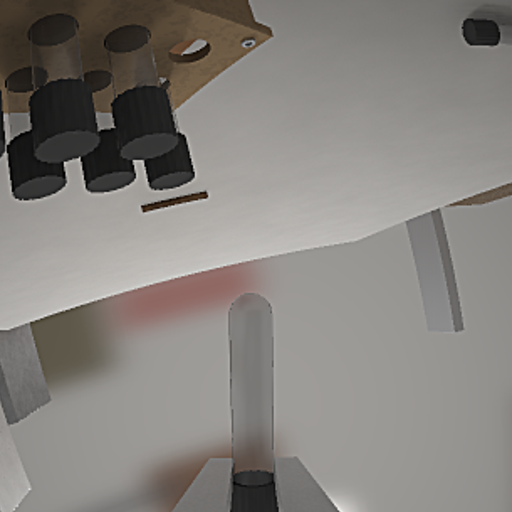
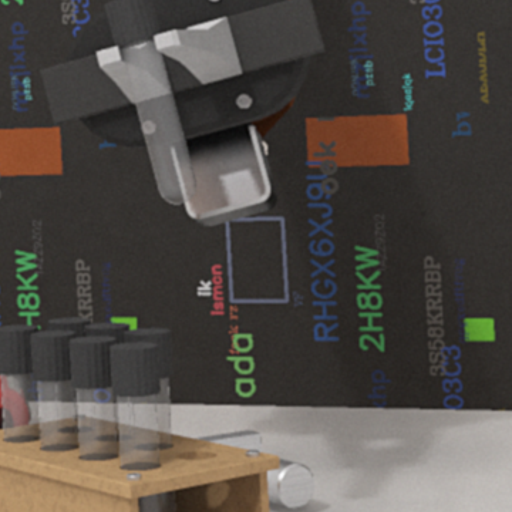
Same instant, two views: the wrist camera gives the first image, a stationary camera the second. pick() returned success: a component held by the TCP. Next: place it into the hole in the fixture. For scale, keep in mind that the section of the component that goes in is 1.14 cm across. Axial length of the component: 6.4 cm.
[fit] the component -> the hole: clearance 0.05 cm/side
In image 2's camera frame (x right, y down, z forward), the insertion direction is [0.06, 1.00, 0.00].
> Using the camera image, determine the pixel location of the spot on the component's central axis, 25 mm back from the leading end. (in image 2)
(160, 122)
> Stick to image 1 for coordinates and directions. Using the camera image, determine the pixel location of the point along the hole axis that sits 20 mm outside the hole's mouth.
(203, 104)
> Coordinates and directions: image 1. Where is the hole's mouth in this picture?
(189, 51)
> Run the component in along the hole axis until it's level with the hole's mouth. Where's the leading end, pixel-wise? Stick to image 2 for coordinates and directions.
(196, 455)
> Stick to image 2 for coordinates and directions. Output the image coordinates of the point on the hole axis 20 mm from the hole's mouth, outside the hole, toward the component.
(192, 389)
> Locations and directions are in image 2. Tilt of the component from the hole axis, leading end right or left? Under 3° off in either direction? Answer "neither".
Right
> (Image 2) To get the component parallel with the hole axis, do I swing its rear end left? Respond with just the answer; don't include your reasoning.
No
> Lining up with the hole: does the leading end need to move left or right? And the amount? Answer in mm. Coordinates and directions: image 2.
0.0 mm
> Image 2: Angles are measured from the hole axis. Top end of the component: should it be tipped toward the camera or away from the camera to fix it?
toward
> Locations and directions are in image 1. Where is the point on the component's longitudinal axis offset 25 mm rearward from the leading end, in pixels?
(251, 388)
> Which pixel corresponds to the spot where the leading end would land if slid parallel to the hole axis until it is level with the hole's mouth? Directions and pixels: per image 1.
(189, 51)
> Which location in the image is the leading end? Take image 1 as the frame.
(250, 293)
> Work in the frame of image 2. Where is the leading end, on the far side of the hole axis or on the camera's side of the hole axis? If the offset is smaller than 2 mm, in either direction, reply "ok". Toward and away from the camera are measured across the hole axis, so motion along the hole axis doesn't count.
ok
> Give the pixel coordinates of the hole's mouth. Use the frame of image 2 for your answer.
(196, 455)
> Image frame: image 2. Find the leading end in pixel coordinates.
(182, 203)
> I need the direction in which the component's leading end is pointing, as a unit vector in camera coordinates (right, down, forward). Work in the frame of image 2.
[0.25, 0.96, -0.11]
